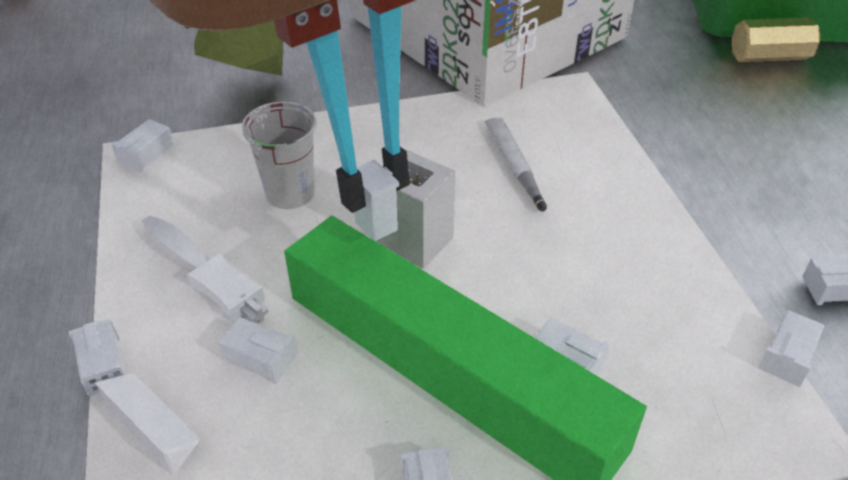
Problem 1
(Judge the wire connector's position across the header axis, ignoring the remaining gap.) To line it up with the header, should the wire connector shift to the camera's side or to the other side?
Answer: the other side
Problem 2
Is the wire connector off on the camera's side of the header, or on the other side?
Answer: the camera's side
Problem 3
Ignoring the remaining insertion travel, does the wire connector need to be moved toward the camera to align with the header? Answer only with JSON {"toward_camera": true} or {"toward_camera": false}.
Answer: {"toward_camera": false}
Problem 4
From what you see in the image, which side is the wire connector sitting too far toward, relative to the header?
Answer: The left
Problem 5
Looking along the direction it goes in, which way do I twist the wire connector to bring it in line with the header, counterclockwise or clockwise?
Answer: Twist it 20° counterclockwise.
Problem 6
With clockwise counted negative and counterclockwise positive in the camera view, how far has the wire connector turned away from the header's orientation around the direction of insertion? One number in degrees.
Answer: -20°
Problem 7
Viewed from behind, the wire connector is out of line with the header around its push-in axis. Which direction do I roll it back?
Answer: Counterclockwise
